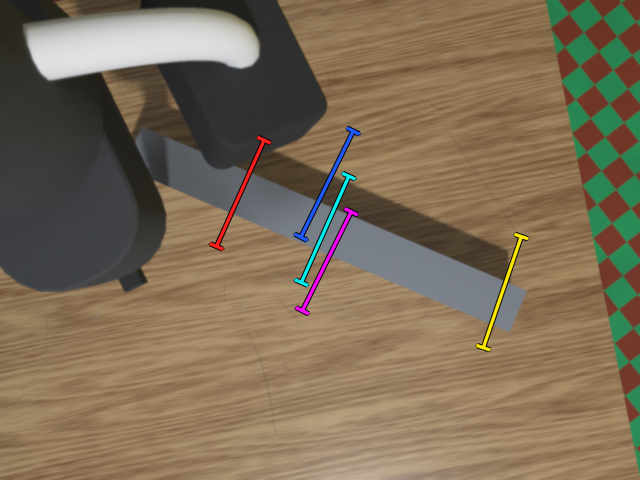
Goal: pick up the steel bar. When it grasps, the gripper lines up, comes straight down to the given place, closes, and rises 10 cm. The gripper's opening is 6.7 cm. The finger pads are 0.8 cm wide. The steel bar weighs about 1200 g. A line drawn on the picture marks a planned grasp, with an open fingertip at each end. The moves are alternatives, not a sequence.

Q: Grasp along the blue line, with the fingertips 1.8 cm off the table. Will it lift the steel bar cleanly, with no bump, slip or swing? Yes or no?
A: No

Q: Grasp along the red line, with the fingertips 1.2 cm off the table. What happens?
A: It swings in the fingers, since they grip too far from its center of mass.
